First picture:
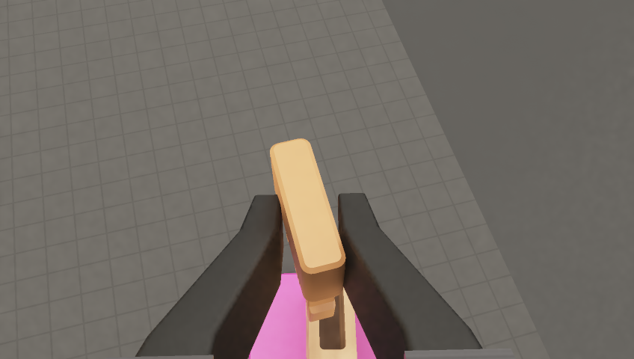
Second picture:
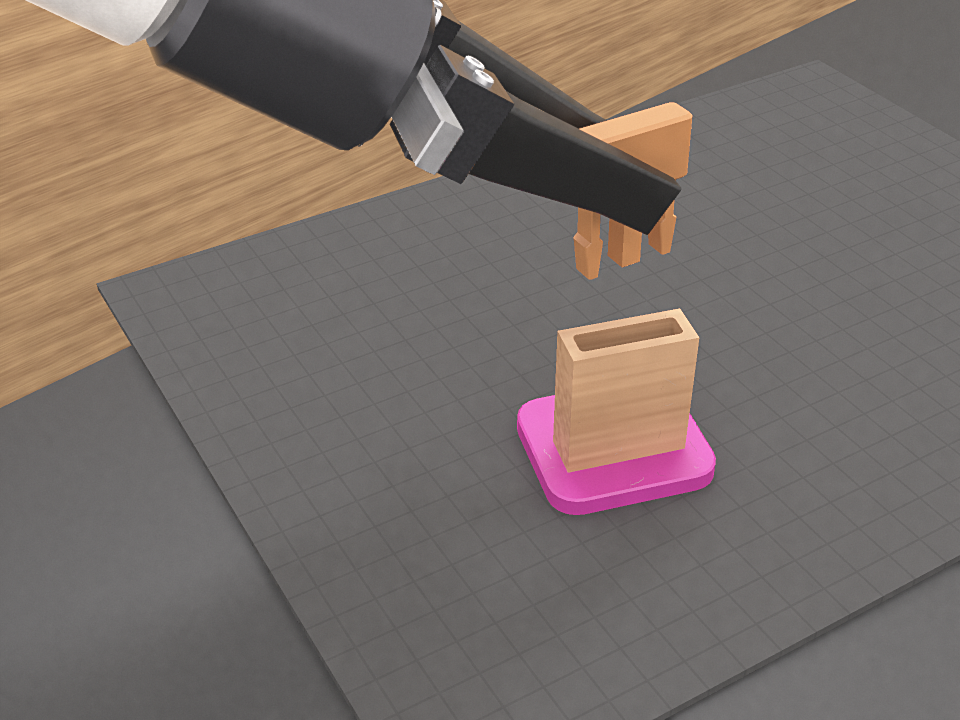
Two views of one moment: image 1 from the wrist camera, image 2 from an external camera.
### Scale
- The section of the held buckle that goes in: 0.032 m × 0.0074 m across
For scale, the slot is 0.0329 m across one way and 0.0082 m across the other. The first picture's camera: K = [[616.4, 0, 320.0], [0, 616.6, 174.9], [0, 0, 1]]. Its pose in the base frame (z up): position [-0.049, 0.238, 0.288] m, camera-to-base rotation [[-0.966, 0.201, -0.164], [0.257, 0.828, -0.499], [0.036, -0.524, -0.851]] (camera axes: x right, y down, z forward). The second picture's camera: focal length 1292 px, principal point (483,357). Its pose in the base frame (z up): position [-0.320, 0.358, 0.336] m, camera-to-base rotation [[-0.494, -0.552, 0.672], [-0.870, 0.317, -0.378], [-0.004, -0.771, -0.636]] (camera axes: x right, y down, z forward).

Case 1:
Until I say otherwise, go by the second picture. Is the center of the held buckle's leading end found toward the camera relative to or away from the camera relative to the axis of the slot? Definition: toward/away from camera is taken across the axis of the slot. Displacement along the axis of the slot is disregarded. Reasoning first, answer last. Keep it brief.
The second picture: bottom at (623,259), slot at (628,334)
The first picture: bottom at (309,273), slot at (331,299)
Let g be the gap along the axis, d the offset away from the second picture's camera, and s the offset to the right in the second picture
s ≈ -3.1 mm
In the second picture it looks 21.6 mm out along the axis: 0.79 g + 0.62 d = 21.6
In the first picture it looks -7.5 mm across the axis (right is positive): -0.97 d + 0.24 s = -7.5
Solving: g = 21.9 mm, d = 7.0 mm
Answer: Away
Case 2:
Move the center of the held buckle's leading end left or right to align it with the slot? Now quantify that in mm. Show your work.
Bottom at (623,259), slot at (628,334)
Gap along the axis ≈ 22.0 mm
Pushed straight in, it lands at (618,319)
Its miss has a component of 10.4 px left
Scale that way ≈ 3.34 px/mm
Offset = 10.4 / 3.34 = 3.1 mm
Answer: Right, 3.1 mm
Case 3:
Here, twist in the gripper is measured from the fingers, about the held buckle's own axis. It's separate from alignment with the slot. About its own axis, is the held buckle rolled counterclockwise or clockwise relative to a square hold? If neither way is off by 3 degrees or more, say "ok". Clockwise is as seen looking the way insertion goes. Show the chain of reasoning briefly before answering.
Across its bottom, its midline runs from (582,274) to (663,246)
Square in the fingers, that would run from (577,268) to (669,251)
So it's rolled about 14° counterclockwise
Answer: Counterclockwise
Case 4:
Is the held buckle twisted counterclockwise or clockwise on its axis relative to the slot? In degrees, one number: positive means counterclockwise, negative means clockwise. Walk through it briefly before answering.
Across its bottom, its midline runs from (582,274) to (663,246)
Matched to the slot, that would run from (577,268) to (669,251)
So it's rolled about 14° counterclockwise
Answer: 14
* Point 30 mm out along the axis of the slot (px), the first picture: (336,262)
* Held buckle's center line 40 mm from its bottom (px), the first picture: (306,209)
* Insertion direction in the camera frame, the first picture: [-0.04, 0.52, 0.85]
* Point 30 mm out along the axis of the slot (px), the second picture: (635,251)
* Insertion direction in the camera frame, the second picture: [0.00, 0.77, 0.64]
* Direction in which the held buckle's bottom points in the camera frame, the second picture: [0.02, 0.79, 0.61]
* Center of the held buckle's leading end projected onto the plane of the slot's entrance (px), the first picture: (307,299)
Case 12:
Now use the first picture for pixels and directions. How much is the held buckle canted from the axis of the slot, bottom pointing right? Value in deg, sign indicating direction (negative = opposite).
2
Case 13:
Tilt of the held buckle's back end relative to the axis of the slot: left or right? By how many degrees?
Left, 2 degrees
